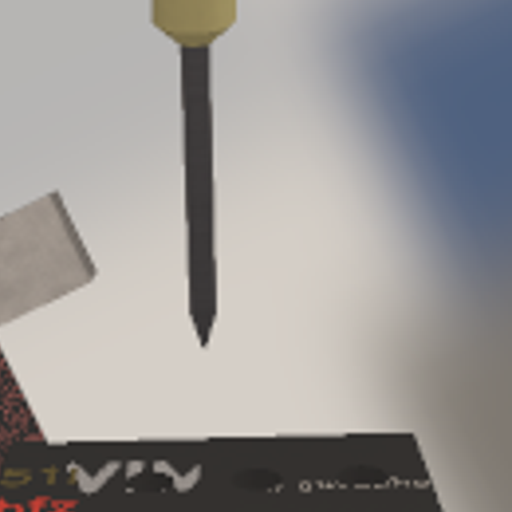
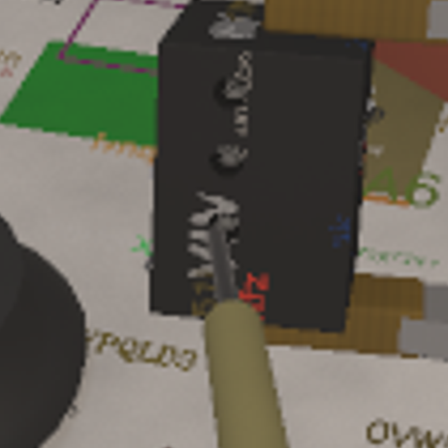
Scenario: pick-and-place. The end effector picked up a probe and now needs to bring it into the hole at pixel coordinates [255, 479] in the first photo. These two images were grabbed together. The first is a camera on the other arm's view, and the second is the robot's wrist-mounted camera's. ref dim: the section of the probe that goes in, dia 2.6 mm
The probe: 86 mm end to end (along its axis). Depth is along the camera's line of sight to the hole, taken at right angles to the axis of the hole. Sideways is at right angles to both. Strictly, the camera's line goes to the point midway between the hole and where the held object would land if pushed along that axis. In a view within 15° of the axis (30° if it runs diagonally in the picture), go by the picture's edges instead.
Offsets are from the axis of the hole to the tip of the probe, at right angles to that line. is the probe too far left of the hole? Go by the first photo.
yes

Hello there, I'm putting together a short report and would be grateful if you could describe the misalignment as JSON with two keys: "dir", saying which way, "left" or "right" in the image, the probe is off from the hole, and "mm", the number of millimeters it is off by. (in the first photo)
{"dir": "left", "mm": 4.5}

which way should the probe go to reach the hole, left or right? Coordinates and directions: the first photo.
right

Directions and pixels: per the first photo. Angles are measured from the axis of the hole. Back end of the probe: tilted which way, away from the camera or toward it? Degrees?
Toward the camera, 13°

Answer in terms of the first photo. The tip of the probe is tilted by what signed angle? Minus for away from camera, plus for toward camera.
-13°
